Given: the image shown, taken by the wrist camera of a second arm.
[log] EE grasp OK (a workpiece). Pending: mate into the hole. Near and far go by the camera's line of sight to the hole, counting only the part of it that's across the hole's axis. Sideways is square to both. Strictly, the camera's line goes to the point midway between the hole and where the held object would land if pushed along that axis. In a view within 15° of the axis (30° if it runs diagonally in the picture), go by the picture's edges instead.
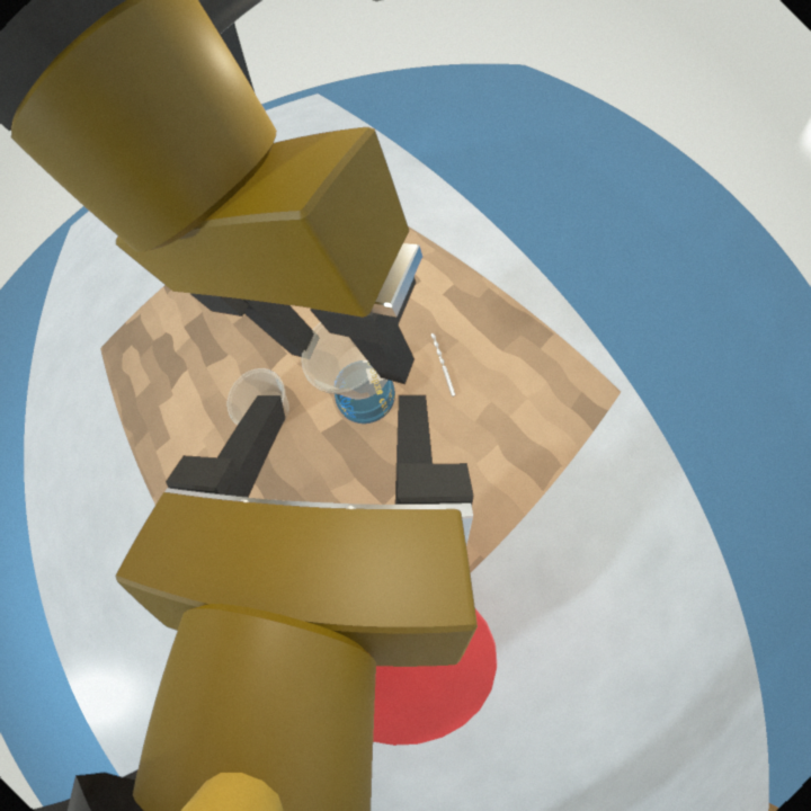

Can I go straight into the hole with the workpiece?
Not yet. Tilt the workpiece's top 12° to the right, pivoting on its lower end. Shift the workpiece 3.1 mm to the left and 13.9 mm further from the camera. Then guide it straight in.
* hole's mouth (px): (361, 385)
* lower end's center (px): (361, 370)
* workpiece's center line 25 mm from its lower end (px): (345, 351)
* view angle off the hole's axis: 26°
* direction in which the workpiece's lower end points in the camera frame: [0.23, 0.31, 0.92]
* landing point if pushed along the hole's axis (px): (371, 401)
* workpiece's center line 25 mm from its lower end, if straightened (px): (354, 348)
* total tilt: 12°
